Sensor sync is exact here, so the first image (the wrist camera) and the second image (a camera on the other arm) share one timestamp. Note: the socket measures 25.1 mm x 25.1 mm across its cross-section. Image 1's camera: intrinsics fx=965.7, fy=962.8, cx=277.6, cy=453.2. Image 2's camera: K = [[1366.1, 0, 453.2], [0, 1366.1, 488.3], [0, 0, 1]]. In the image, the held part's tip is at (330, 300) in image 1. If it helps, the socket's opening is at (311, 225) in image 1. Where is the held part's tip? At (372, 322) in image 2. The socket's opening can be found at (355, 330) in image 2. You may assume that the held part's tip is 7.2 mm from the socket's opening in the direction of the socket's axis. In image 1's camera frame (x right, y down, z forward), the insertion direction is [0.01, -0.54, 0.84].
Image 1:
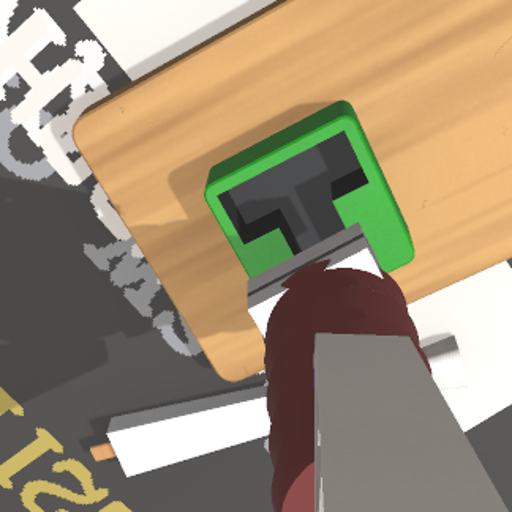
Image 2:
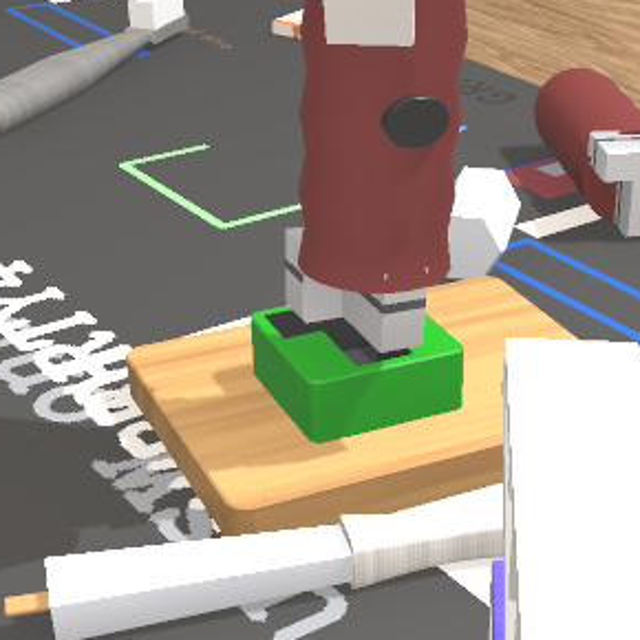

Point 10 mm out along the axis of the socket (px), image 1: (312, 245)
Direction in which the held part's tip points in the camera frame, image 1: [-0.04, -0.53, 0.84]
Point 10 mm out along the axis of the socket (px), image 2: (354, 278)
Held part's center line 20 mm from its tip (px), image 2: (376, 209)
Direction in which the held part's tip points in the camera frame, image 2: [-0.07, 0.84, 0.54]
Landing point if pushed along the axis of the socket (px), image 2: (372, 360)
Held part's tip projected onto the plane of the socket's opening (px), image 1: (328, 284)
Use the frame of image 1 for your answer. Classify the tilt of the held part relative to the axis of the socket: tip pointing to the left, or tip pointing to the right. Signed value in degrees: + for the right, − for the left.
-2.9
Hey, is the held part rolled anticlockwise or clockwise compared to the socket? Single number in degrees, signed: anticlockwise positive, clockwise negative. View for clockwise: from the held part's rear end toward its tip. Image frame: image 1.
1.1
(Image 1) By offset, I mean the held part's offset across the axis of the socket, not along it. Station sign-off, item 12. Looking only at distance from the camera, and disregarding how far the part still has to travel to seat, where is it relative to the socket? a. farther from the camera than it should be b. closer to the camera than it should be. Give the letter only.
a
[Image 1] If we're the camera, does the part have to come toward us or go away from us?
toward us
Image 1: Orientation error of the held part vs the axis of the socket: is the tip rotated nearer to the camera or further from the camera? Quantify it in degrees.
0.2° further
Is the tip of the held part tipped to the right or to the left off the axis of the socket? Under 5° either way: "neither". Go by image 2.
neither
